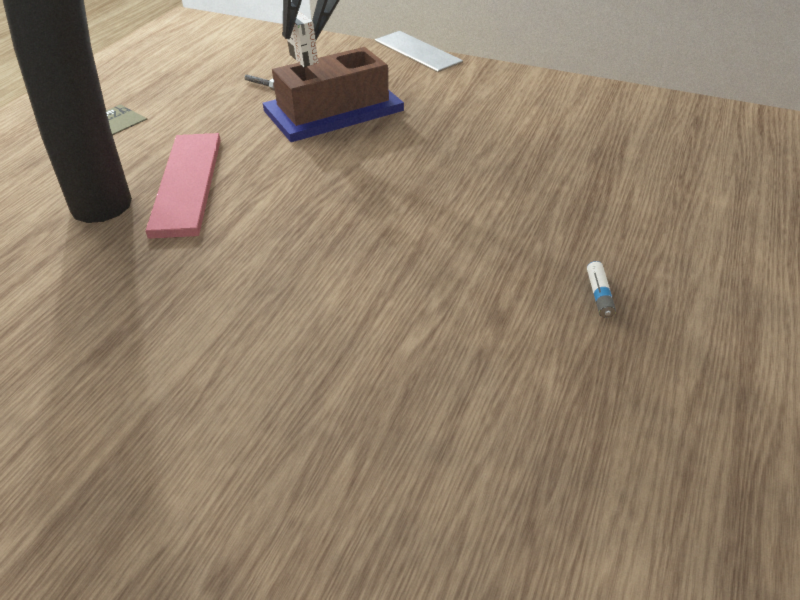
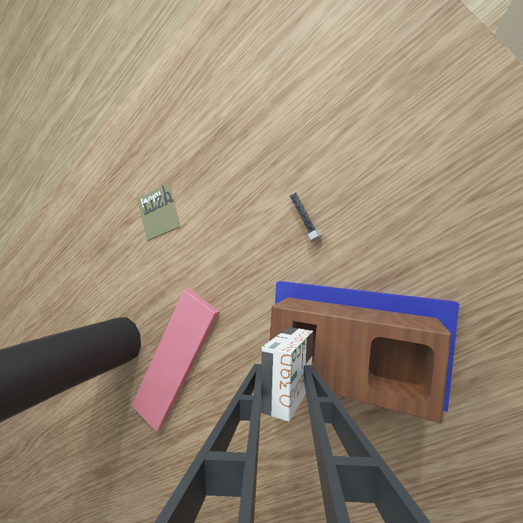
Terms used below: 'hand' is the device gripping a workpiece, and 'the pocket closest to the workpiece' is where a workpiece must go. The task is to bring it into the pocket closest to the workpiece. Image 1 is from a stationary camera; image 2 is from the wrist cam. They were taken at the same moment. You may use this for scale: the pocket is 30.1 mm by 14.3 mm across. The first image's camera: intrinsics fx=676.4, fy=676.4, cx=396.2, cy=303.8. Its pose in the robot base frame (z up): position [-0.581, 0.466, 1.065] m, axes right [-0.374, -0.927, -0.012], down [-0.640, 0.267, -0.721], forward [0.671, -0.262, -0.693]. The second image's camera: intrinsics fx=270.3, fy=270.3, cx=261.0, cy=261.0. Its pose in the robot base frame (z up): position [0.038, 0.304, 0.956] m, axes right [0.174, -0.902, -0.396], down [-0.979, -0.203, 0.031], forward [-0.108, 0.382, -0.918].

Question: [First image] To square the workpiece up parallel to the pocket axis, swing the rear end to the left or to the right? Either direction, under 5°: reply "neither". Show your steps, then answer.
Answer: Leading end at (303, 59)
30 mm back along its center line: (298, 24)
If it were straight, that would be at (300, 24)
The difference has a component of 1.3 px to the left
At about 1.21 px/mm, that's 1.3 / 1.21 = 1.1 mm
Its rear end leans asin(1.1 / 30) = 2° that way, so its leading end points to the right
Answer: neither
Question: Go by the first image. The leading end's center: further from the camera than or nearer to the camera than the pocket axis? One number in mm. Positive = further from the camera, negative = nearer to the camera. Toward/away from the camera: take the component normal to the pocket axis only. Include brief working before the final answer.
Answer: The first image: leading end at (303, 59), pocket at (303, 72)
The second image: leading end at (300, 355), pocket at (302, 347)
Let g be the gap along the axis, d the offset away from the first image's camera, and s the offset to the right in the first image
s ≈ 1.5 mm
In the first image it looks 10.9 mm out along the axis: 0.91 g + 0.42 d = 10.9
In the second image it looks 4.0 mm out along the axis: 0.41 g - 0.9 d - 0.17 s = 4.0
Solving: g = 11.7 mm, d = 0.6 mm
Answer: 0.6
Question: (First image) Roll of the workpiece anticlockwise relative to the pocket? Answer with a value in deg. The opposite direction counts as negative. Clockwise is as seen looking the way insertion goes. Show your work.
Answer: Across its leading end, its midline runs from (296, 61) to (310, 57)
Matched to the pocket, that would run from (296, 61) to (311, 57)
So it's rolled about 2° anticlockwise
Answer: 2
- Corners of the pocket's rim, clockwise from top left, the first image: (289, 67), (304, 64), (318, 77), (302, 81)
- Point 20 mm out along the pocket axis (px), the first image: (301, 50)
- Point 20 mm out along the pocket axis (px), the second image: (292, 360)
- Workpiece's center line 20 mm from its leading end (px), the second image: (287, 369)
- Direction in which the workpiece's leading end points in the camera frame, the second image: [0.43, -0.03, 0.90]
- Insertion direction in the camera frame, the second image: [0.40, -0.03, 0.92]
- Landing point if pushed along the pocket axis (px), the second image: (305, 348)
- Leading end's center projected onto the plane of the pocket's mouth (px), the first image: (305, 72)
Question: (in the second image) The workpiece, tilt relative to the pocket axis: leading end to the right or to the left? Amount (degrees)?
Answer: Right, 2°
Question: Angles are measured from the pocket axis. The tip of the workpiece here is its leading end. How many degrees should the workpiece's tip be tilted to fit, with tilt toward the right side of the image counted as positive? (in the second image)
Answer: -2°
